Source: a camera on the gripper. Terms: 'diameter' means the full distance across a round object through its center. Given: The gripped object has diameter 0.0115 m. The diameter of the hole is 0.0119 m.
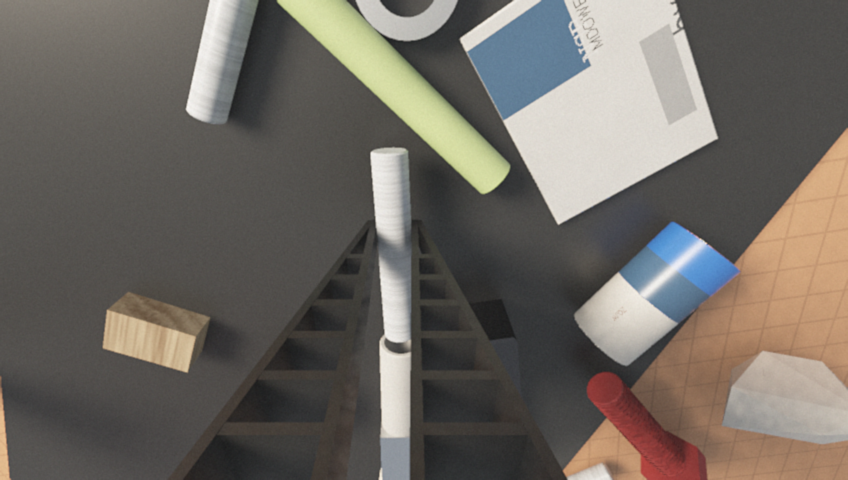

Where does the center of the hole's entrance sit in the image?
(401, 342)
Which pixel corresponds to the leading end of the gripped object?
(400, 333)
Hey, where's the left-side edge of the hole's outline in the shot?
(385, 342)
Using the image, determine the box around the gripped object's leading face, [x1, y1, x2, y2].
[386, 325, 414, 342]
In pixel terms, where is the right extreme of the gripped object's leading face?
(414, 333)
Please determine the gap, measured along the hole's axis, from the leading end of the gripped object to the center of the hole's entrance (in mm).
2.7 mm
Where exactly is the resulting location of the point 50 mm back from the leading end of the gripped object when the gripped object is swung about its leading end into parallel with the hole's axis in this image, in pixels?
(400, 209)
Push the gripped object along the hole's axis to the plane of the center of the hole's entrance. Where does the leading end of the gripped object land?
(400, 339)
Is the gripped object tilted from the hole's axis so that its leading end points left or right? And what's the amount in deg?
Right, 3°
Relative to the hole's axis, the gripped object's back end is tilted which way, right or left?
Left
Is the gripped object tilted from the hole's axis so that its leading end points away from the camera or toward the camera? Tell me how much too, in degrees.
Toward, 3°
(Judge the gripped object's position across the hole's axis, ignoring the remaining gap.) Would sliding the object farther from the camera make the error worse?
Yes
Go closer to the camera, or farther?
Closer.
